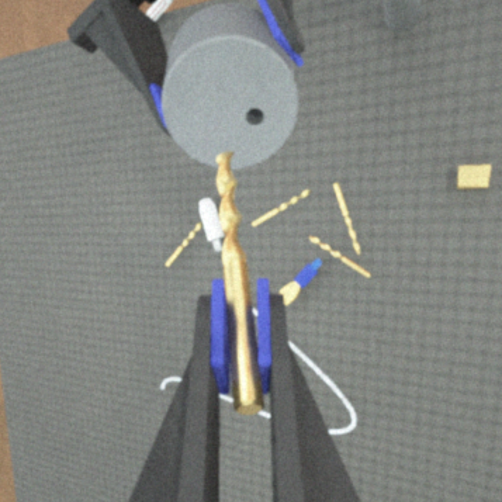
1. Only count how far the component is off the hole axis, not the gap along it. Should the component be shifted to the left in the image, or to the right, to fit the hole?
It should be shifted to the right.
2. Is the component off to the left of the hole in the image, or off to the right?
It's off to the left.
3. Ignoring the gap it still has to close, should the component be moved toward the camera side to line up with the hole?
No
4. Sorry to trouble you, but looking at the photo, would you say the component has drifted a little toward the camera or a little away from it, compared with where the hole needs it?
toward
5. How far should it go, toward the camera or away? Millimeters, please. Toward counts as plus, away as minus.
-4.5 mm
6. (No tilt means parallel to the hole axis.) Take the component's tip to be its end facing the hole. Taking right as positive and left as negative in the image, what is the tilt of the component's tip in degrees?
-3.0°
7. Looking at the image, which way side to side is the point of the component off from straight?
Left
